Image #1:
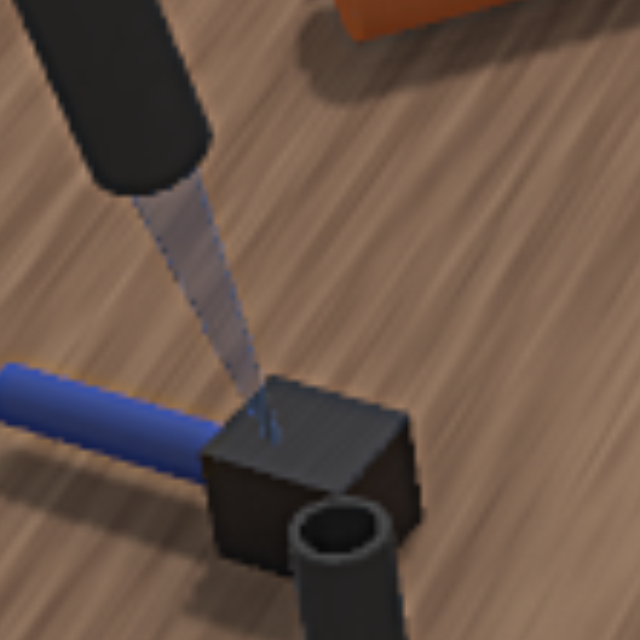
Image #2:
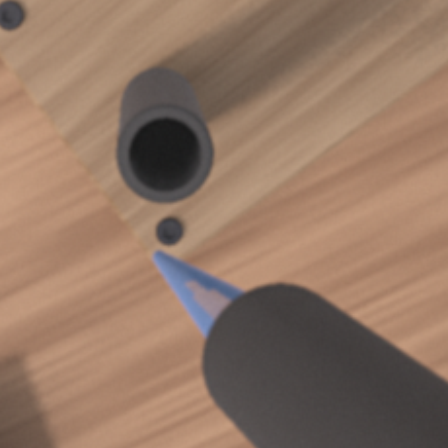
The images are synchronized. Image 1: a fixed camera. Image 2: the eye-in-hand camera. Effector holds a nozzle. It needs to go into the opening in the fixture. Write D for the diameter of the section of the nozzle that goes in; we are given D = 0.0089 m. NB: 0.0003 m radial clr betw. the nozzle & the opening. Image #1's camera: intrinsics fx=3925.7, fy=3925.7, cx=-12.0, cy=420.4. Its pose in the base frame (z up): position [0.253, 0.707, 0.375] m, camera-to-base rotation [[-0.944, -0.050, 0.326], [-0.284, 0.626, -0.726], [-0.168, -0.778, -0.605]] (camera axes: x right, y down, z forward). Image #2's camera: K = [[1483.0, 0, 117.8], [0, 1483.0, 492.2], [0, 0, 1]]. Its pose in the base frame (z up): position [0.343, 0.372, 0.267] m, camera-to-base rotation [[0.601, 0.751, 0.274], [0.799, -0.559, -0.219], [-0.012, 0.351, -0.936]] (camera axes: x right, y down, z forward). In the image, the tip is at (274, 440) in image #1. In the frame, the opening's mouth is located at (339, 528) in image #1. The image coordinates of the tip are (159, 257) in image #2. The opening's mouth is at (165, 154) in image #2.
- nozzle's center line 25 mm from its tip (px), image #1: (214, 300)
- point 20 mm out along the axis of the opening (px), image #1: (320, 398)
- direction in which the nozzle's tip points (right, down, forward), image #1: [0.33, 0.66, 0.68]
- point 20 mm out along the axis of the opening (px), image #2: (168, 178)
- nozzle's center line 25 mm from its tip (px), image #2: (209, 300)
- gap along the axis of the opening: 6.8 mm
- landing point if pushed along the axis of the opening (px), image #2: (158, 246)
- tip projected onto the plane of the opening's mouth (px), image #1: (280, 483)
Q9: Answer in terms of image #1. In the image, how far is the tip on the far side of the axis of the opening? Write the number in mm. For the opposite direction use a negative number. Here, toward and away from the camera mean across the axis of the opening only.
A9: 10.3
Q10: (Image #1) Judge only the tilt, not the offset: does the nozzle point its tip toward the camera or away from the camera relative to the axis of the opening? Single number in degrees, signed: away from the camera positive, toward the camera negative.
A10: 7
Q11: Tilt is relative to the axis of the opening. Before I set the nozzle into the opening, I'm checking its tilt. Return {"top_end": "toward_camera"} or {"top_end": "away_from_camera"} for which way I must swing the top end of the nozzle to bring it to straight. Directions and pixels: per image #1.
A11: {"top_end": "away_from_camera"}
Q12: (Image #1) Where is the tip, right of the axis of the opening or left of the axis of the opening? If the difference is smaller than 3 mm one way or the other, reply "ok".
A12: left
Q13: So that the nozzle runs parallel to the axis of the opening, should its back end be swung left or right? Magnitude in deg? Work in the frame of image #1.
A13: 10 degrees right
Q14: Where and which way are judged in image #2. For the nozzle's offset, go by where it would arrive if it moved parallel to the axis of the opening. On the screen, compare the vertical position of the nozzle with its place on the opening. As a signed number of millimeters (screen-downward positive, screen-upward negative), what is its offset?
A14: +12.0 mm
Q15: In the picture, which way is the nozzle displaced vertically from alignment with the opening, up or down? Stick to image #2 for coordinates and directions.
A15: Down
